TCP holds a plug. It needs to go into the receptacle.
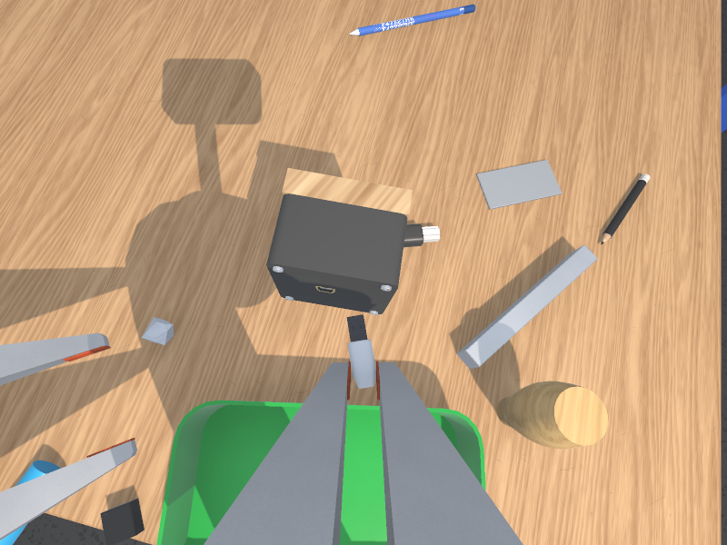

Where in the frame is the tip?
(355, 316)
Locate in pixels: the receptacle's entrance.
(325, 289)
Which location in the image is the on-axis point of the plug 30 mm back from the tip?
(365, 380)
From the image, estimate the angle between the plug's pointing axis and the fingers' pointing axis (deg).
60°
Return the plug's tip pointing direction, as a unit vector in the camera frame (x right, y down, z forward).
[-0.16, -0.96, 0.25]
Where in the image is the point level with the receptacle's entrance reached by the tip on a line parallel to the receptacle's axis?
(360, 287)
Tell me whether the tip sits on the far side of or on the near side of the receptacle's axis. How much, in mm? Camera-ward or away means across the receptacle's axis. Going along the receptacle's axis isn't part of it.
near side, 16 mm
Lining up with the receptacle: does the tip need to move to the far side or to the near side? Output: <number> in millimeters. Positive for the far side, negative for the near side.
16
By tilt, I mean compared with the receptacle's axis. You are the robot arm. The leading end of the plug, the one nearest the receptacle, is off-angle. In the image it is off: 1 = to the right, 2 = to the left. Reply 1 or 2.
2
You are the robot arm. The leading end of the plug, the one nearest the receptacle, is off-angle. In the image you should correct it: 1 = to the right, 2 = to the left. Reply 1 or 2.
1
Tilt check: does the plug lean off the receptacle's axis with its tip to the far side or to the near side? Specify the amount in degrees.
near side, 2°
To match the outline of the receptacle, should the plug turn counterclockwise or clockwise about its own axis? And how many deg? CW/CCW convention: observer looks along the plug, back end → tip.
Hard to tell from this view: somewhere between 13° clockwise and 15° counterclockwise. A closer look or another angle would help.
